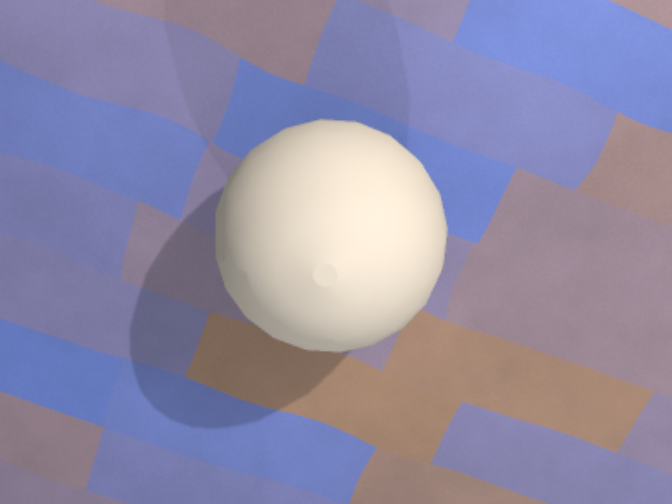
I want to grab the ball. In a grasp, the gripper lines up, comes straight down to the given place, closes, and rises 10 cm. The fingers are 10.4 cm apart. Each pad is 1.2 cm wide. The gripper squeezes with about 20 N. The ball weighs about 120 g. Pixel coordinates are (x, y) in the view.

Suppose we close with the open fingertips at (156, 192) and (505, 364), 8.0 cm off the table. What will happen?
The fingers miss it, and close on air.
